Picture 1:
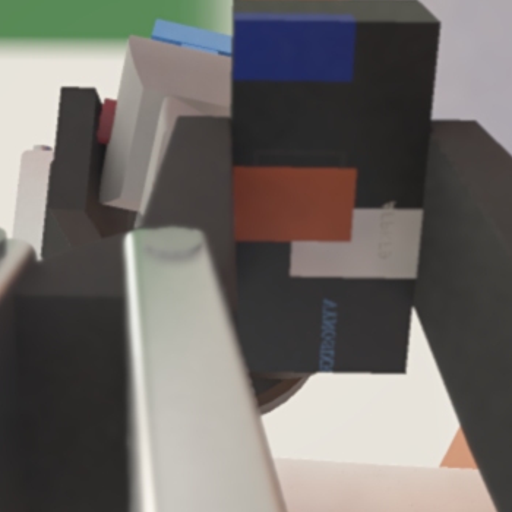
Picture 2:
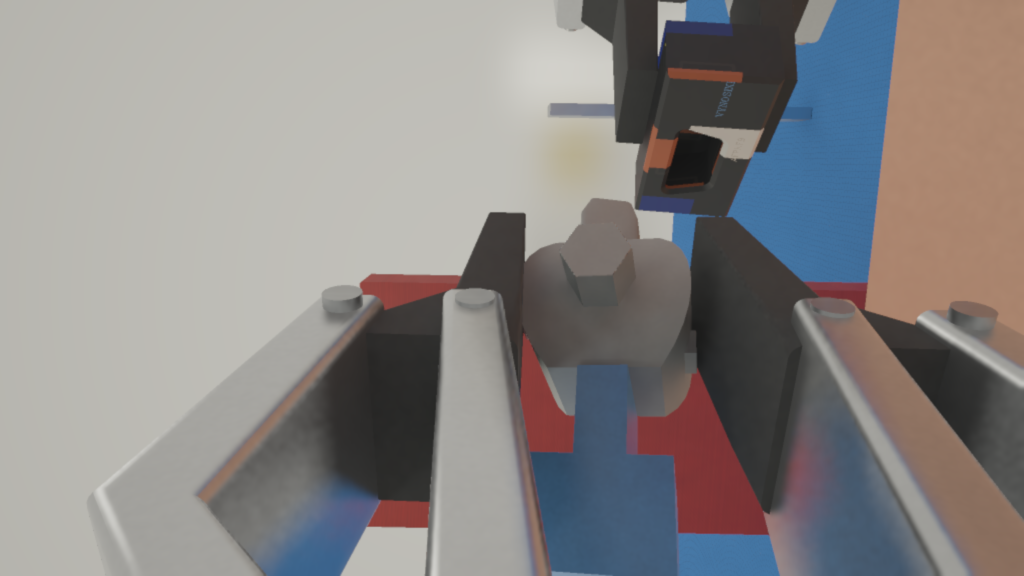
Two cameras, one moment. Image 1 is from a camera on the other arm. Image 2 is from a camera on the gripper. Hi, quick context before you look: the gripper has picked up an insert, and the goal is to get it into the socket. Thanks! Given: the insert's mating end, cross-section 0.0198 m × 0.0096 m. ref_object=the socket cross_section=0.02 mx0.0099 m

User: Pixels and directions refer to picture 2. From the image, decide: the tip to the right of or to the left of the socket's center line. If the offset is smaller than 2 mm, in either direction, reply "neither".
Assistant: Left
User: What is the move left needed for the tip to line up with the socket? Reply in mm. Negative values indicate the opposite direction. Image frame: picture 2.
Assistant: -16.0
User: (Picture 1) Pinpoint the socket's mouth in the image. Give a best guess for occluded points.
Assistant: (310, 141)
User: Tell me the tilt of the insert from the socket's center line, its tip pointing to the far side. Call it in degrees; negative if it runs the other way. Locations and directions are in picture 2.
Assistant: -0.4
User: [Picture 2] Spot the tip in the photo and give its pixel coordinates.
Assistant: (614, 221)
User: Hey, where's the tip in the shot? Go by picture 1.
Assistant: (176, 176)
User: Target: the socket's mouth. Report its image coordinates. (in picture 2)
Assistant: (694, 165)
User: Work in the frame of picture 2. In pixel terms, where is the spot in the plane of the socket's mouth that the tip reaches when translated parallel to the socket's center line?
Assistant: (618, 108)
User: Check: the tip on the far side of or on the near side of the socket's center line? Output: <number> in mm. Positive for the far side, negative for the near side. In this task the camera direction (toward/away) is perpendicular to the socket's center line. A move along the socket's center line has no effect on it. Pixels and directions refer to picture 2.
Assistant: -18.4
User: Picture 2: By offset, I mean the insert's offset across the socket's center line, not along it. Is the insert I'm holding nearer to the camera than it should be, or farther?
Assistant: It's nearer than it should be.
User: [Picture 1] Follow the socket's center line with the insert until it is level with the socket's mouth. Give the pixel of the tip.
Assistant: (168, 247)
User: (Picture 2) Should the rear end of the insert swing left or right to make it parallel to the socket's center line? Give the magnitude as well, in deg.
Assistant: 0.7 deg left
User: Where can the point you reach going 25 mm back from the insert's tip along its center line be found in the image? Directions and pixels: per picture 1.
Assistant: (183, 131)
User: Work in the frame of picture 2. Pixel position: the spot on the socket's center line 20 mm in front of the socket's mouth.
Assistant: (696, 237)
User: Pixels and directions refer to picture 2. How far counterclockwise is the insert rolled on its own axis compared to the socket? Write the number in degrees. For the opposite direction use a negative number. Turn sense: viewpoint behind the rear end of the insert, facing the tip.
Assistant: 11.9
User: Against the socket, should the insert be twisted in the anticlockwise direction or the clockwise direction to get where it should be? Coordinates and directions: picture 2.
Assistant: clockwise
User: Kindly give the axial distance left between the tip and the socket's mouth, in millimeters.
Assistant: 29.1
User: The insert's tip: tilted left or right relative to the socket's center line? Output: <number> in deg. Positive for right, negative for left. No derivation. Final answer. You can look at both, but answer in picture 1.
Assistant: -0.7
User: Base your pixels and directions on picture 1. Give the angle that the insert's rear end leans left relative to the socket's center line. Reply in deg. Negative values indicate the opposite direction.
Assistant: -0.7
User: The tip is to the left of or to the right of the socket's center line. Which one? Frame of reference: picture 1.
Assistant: Left
